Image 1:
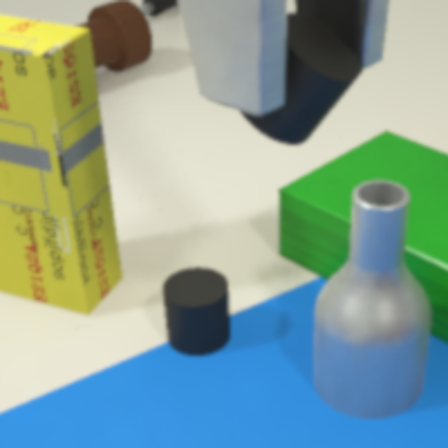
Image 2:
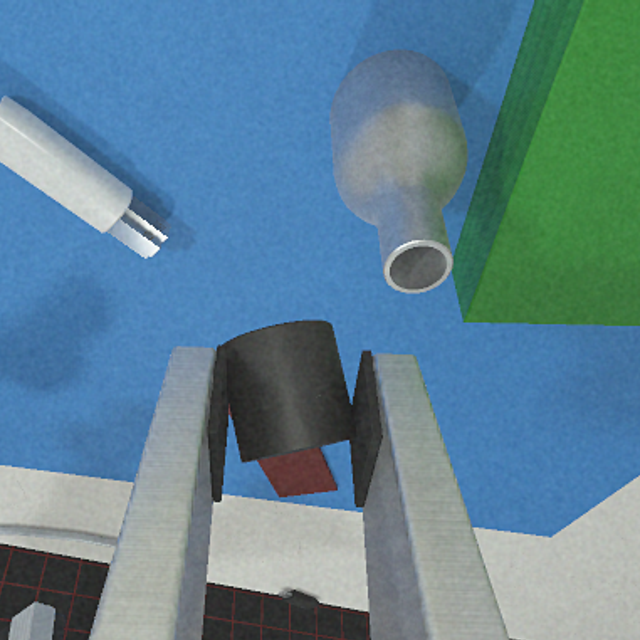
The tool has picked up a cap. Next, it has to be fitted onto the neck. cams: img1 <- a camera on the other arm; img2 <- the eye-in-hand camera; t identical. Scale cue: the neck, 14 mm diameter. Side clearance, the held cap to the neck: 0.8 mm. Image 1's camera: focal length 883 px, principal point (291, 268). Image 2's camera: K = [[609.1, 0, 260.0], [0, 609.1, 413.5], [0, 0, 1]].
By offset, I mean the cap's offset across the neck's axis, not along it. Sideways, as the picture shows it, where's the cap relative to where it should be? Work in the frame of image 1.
Too far left
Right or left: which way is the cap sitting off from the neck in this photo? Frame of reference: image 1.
left
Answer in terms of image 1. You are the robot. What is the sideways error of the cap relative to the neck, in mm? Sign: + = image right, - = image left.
-26 mm
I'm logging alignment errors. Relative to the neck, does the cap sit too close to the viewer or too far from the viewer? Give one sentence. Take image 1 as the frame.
It sits too close to the viewer.
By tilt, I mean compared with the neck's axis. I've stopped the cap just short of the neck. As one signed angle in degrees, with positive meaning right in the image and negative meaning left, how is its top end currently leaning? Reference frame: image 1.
32°
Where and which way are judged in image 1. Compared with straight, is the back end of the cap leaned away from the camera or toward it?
Toward the camera
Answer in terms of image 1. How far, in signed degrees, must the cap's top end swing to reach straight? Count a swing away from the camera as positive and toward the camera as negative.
+9°
